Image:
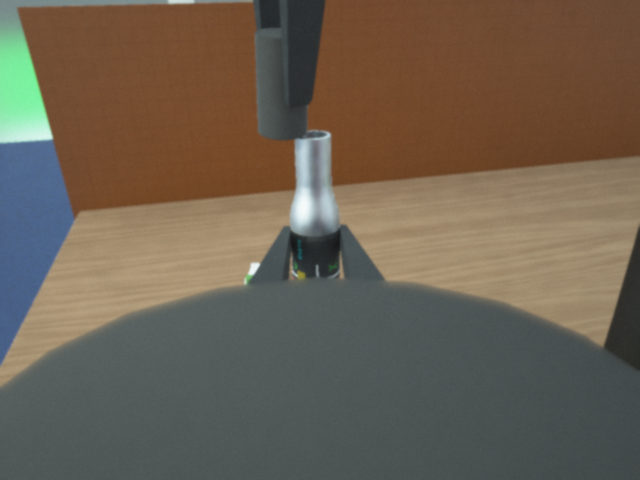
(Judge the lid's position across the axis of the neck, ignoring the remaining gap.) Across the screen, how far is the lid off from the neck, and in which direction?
9.3 mm to the left
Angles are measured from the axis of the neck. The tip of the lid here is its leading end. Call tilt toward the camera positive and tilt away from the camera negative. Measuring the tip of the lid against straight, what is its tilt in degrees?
-7°
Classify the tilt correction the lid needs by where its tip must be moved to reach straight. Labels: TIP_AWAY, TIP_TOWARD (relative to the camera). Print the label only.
TIP_TOWARD
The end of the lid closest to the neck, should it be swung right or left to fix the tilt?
It should be swung right.
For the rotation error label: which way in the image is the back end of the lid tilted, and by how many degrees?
Right, 3°
